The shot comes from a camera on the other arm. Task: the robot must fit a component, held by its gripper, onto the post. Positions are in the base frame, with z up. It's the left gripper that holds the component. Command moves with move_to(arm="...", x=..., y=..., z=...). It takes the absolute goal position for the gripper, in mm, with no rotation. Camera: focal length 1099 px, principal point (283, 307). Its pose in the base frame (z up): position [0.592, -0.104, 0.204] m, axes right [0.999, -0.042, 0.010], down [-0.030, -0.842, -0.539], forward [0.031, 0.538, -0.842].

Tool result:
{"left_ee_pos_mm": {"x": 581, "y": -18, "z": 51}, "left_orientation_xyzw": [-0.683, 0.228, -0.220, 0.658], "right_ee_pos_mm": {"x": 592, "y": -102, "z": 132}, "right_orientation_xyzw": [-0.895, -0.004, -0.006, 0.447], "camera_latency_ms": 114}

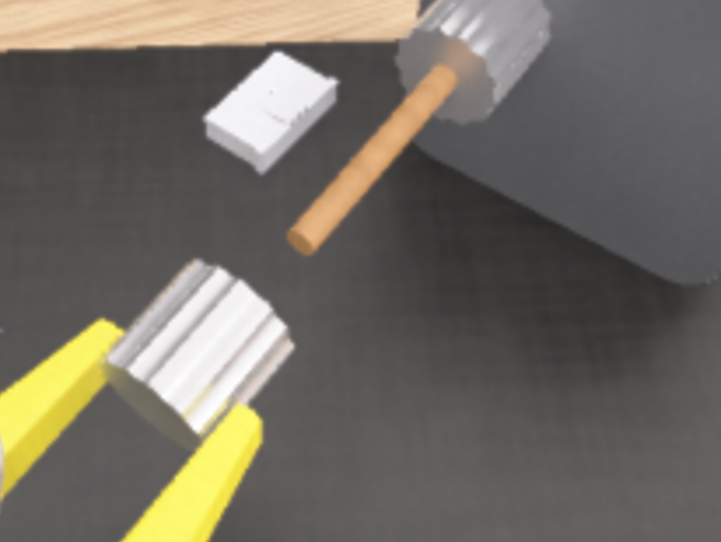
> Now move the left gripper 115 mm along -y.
move_to(arm="left", x=581, y=-133, z=51)

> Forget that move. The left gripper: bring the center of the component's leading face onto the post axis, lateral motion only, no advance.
move_to(arm="left", x=581, y=-18, z=50)
